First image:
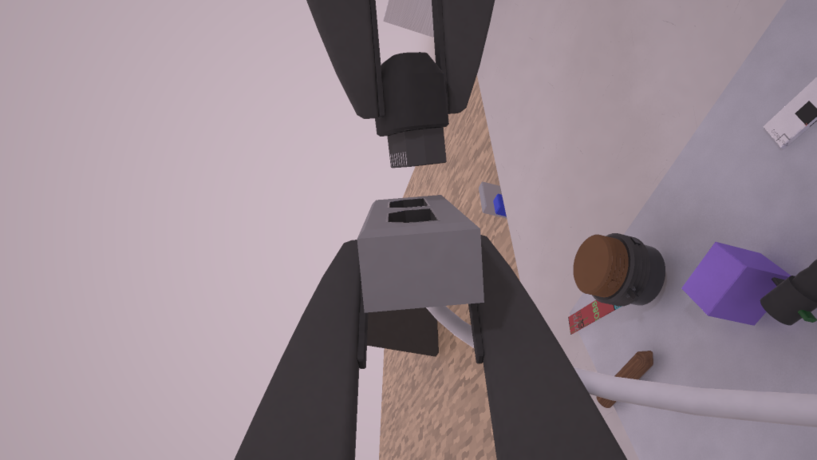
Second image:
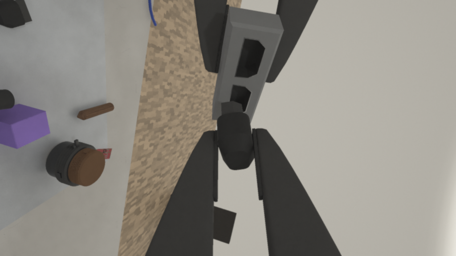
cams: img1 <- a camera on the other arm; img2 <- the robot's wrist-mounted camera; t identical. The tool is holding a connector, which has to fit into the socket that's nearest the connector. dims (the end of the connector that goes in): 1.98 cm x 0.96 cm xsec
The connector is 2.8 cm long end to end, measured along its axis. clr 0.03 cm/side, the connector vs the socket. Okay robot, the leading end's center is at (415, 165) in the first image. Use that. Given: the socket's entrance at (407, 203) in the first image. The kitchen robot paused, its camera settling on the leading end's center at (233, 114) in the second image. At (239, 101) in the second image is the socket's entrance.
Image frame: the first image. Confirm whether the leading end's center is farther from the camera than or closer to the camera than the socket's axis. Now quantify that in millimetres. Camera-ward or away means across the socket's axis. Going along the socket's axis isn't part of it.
Farther, 1 mm
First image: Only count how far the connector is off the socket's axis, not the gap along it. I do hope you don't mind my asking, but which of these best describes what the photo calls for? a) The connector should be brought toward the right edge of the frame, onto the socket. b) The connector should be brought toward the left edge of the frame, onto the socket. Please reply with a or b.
b
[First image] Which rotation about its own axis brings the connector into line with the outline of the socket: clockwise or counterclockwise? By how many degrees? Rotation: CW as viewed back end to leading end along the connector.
Clockwise, 19.9°
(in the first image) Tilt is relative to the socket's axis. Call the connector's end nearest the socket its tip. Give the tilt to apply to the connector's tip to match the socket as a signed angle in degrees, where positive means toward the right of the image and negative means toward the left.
-1.9°
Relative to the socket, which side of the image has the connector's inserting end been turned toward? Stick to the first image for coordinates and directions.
Right
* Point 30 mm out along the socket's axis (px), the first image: (398, 92)
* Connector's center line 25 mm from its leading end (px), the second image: (237, 154)
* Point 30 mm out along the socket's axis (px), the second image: (241, 144)
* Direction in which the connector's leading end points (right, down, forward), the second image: [-0.05, -0.76, 0.65]
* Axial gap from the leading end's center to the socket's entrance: 10 mm
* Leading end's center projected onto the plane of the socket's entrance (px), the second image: (233, 101)
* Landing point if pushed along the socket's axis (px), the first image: (418, 202)
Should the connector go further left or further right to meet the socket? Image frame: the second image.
right
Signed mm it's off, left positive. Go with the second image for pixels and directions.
3 mm
